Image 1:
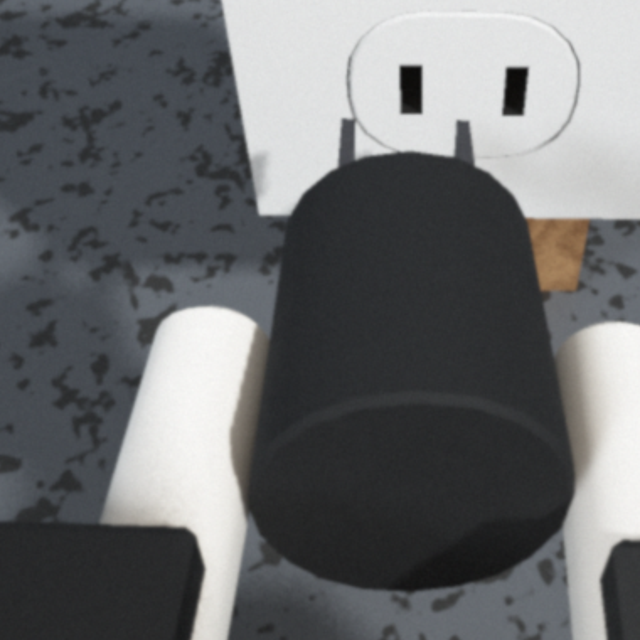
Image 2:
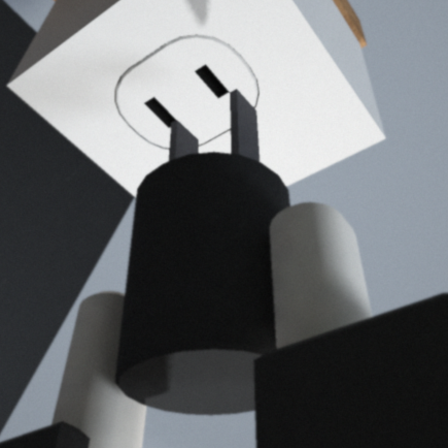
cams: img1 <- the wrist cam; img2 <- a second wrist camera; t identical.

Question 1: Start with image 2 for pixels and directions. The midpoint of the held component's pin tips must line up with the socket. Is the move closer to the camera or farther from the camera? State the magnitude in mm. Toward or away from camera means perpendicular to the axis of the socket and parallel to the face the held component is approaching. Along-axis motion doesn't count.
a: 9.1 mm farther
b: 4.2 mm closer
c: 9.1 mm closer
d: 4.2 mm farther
d
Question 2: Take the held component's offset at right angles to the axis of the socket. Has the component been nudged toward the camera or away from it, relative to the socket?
Toward it
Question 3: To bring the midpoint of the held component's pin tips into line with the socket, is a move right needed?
No
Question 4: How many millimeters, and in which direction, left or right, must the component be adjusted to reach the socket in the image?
5.4 mm, left
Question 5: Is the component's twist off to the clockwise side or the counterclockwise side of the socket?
clockwise
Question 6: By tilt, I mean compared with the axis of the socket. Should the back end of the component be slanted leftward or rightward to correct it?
It should be slanted leftward.
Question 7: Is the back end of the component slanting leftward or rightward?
It slants rightward.
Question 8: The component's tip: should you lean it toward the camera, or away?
away
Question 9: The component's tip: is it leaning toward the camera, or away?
toward
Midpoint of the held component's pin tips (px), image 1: [405, 141]
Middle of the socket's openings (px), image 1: [463, 91]
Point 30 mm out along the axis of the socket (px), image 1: [468, 279]
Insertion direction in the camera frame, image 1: [-0.01, -0.71, 0.71]
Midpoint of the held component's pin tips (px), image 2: [213, 115]
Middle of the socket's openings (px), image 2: [186, 97]
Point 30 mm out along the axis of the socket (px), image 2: [169, 208]
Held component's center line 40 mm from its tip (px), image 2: [212, 328]
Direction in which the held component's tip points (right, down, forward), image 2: [-0.02, -0.77, 0.63]
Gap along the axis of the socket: 10.2 mm
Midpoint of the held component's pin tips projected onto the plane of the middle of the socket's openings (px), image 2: [216, 83]
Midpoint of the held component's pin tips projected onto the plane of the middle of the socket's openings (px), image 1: [407, 85]
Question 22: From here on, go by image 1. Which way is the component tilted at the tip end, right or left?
Left
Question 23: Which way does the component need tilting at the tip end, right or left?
Right
